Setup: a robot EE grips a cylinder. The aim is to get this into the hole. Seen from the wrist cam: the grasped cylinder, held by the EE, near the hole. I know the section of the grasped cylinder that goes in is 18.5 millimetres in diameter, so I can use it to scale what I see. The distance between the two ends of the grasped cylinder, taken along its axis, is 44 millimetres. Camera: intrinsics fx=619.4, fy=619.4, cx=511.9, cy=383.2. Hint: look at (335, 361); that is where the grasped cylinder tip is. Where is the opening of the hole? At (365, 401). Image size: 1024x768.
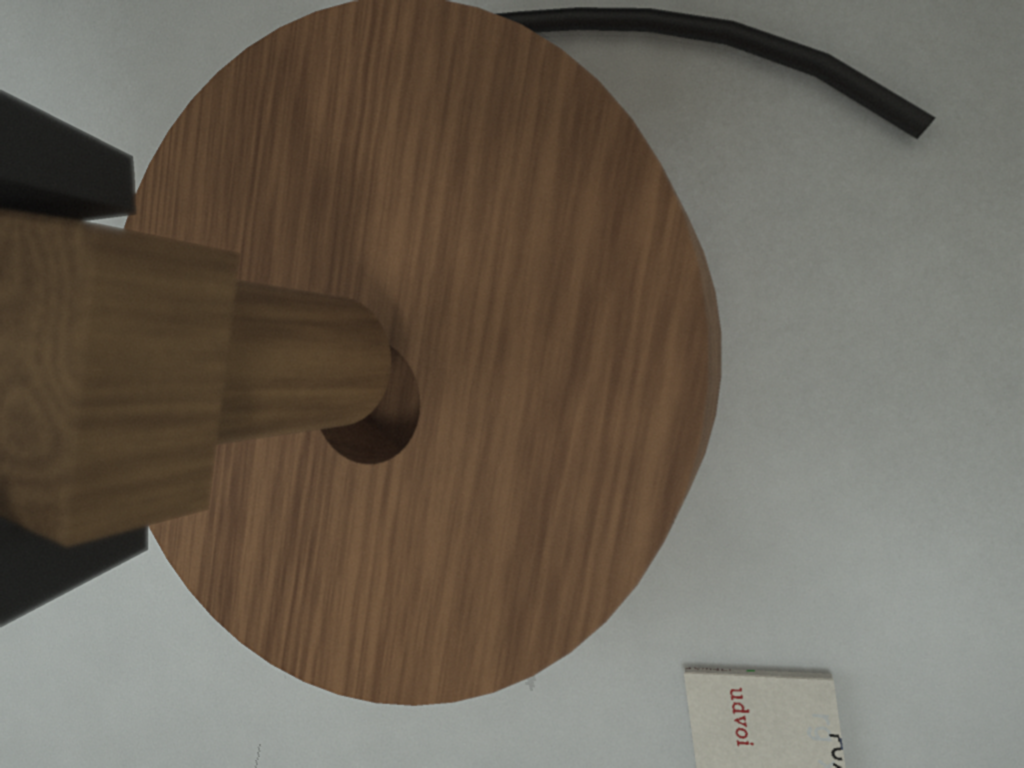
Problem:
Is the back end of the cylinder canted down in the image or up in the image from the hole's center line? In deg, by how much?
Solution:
1° up
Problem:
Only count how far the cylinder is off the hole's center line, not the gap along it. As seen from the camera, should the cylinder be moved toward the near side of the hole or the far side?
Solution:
far
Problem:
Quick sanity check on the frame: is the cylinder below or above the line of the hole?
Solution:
Above
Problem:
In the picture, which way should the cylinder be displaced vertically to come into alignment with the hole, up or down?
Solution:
Down
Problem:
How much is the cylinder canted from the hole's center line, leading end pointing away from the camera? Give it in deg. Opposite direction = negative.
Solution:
0
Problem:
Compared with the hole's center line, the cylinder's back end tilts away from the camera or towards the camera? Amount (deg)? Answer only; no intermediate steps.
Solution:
0°
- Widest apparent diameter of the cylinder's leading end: 129 px
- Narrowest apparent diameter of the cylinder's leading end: 105 px
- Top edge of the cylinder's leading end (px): (331, 297)
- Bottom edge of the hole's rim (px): (370, 464)
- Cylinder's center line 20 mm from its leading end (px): (222, 361)
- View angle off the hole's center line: 35°
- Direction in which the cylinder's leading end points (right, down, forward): [0.38, -0.03, 0.93]
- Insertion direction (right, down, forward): [0.37, -0.05, 0.93]
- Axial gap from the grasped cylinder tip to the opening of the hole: 8.4 mm
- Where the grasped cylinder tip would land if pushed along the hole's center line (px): (369, 360)
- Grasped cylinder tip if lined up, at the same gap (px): (330, 406)
